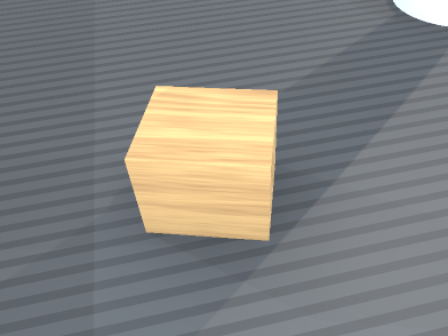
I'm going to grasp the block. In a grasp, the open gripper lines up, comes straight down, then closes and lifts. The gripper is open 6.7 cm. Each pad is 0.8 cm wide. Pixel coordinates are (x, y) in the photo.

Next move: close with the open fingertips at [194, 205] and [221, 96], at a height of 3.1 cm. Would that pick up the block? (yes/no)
yes
